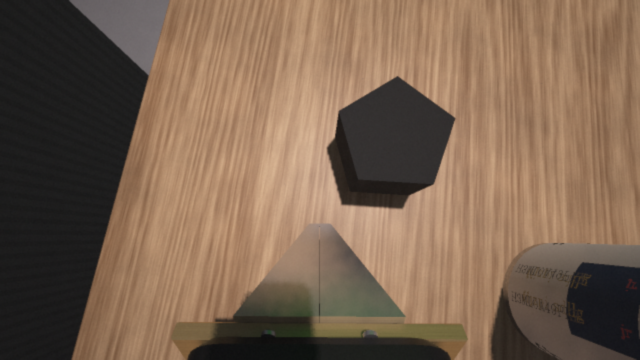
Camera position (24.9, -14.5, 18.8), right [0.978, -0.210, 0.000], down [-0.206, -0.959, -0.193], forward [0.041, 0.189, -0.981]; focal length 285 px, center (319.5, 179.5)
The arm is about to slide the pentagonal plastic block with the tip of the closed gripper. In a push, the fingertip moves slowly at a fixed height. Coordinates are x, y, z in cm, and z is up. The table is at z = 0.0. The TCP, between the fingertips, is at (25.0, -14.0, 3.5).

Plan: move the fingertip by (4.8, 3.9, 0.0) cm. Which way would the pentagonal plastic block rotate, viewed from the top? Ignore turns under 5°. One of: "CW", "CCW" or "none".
none

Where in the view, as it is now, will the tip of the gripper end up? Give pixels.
(389, 140)

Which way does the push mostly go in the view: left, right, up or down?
up

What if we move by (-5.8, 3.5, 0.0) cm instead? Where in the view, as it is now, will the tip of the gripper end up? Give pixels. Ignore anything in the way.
(202, 185)

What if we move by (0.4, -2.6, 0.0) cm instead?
(338, 274)

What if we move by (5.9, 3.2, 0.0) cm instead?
(411, 146)

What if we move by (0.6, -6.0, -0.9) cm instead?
(355, 339)

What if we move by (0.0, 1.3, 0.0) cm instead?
(315, 203)
